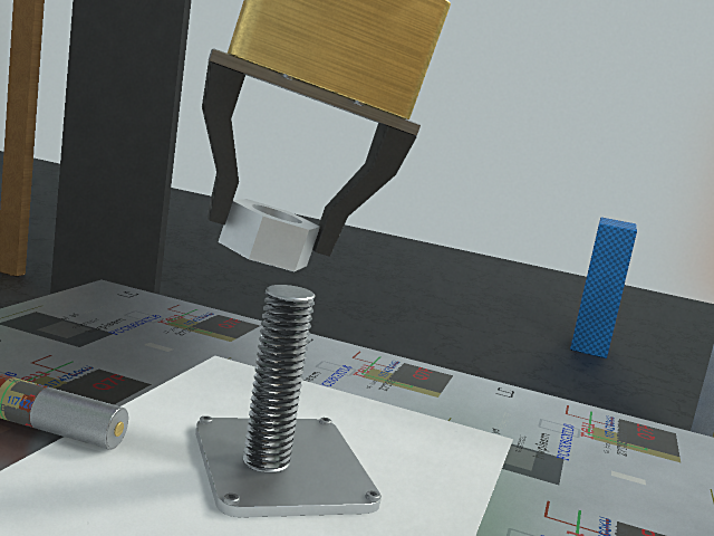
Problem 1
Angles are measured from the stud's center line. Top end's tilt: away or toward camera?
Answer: away

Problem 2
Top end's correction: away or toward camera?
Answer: toward

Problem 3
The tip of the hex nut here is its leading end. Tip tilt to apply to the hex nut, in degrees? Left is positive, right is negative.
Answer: -11°

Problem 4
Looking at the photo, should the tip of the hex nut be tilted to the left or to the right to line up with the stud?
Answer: To the right.

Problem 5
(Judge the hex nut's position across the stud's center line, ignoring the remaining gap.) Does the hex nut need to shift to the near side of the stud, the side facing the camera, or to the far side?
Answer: near

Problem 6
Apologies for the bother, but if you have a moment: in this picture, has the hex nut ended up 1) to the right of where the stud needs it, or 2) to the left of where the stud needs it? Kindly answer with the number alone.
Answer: 2
